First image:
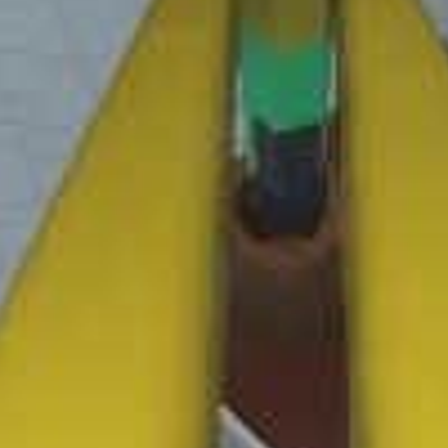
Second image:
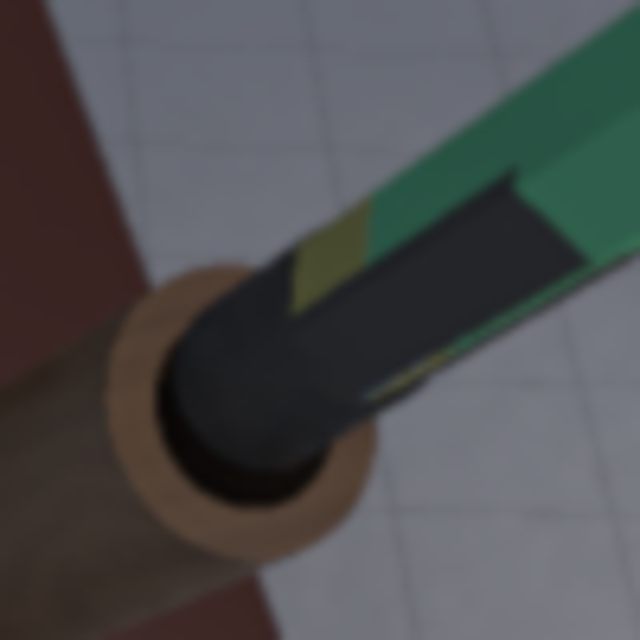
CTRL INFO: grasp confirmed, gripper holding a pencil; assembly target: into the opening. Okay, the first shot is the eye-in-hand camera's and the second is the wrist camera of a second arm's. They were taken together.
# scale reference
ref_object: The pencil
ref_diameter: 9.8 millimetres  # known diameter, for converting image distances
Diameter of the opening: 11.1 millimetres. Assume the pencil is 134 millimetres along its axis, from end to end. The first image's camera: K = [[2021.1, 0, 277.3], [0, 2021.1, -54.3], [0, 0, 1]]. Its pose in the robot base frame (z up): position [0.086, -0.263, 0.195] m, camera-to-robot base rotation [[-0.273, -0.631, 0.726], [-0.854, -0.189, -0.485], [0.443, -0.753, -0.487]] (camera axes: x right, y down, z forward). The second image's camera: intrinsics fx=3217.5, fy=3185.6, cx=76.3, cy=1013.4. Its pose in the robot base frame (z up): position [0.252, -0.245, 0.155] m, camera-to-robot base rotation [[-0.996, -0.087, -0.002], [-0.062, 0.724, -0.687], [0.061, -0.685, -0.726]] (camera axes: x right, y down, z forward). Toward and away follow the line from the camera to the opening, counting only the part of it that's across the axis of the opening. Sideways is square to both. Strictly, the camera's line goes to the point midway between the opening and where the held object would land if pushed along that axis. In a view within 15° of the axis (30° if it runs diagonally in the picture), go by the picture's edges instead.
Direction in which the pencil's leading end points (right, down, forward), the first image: [0.00, 0.43, 0.90]
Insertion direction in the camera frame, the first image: [0.04, 0.41, 0.91]
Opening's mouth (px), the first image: (281, 205)
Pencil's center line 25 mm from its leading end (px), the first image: (286, 123)
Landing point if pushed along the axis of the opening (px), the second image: (236, 393)
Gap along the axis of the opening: 1.5 mm

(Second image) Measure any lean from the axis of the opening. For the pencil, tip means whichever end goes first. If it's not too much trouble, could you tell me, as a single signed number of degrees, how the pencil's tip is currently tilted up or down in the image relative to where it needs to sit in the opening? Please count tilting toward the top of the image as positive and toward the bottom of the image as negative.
-2.0°

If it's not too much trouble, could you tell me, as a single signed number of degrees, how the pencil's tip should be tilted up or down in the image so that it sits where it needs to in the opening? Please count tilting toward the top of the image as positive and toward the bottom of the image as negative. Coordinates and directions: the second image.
+2.0°
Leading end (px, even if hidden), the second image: (249, 386)
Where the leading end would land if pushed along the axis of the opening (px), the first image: (286, 198)
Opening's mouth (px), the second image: (245, 411)
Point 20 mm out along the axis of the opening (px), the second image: (431, 311)
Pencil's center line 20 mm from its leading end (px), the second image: (434, 267)
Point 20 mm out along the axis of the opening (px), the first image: (275, 153)
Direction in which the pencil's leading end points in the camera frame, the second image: [-0.40, 0.11, 0.91]
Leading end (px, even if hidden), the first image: (286, 194)

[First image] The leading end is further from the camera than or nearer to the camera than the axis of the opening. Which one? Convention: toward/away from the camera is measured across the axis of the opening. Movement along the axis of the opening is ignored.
Further

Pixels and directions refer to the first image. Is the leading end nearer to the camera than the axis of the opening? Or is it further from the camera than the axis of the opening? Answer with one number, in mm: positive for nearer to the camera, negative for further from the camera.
-0.8
